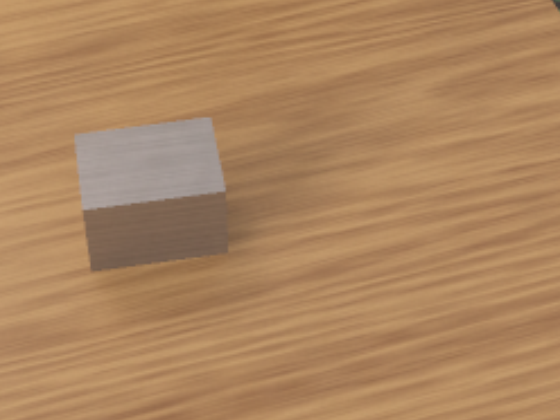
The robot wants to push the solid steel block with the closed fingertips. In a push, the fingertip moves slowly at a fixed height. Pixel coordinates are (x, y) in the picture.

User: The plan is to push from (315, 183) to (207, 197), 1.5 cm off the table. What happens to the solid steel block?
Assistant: It slides, and turns clockwise by about 5° (seen from above).

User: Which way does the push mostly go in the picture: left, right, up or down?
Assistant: left
